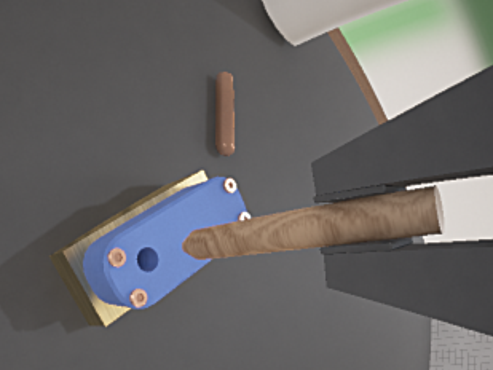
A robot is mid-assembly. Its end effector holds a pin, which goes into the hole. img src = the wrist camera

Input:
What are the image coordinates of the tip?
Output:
(186, 246)
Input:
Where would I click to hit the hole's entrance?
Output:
(147, 259)
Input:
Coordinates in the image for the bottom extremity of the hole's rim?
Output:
(149, 272)
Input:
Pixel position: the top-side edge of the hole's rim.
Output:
(146, 247)
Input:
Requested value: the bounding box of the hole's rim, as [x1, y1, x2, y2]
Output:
[136, 247, 158, 272]
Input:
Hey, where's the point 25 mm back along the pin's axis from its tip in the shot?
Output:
(263, 234)
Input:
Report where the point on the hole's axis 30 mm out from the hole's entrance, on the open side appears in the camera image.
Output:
(209, 254)
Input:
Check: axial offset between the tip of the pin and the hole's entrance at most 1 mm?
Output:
No
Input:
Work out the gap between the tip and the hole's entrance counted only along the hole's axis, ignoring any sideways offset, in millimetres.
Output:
24 mm
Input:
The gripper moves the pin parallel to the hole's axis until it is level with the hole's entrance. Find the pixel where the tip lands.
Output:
(140, 251)
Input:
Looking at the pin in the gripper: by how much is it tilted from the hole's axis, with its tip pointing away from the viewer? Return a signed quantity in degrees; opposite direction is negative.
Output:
-5
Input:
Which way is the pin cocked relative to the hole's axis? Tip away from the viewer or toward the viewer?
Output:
Toward
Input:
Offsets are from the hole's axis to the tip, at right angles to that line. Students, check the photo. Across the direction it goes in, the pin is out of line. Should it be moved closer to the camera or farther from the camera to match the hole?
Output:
Farther
